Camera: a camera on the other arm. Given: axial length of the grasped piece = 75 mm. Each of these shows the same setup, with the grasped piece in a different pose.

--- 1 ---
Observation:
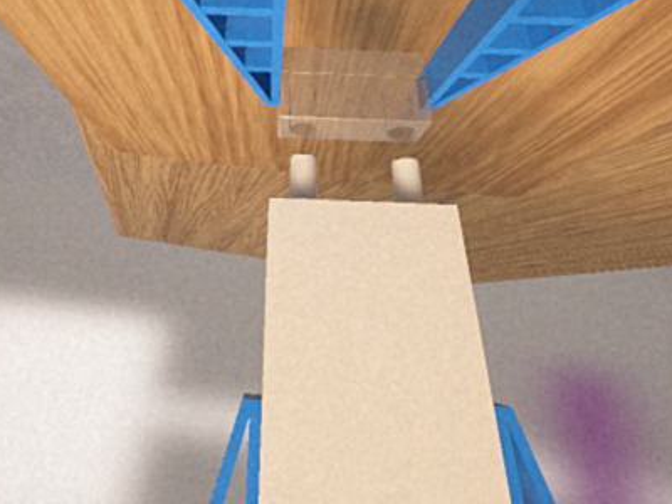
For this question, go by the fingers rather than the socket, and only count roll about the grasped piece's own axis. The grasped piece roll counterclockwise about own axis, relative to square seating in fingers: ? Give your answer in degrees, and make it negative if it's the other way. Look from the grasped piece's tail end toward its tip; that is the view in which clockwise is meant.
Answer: 0

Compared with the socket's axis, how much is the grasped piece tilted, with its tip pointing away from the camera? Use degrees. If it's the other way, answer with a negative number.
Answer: 0

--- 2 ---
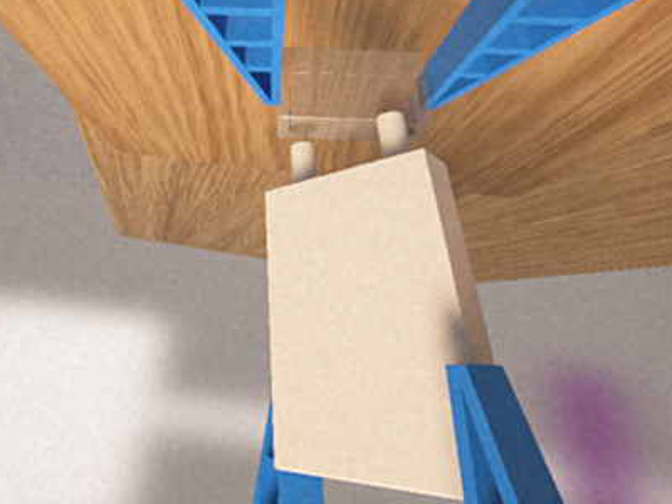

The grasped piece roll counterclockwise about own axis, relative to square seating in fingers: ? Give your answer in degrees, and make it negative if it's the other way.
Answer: -19

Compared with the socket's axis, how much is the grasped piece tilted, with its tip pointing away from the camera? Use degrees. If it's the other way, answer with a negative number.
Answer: -1

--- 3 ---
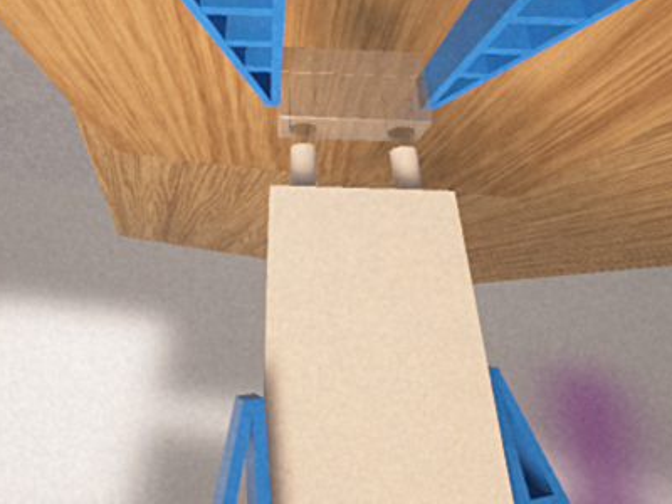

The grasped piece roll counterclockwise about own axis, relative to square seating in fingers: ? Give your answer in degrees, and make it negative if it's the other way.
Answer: 11

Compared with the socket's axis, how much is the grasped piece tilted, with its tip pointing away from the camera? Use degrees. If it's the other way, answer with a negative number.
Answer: 0
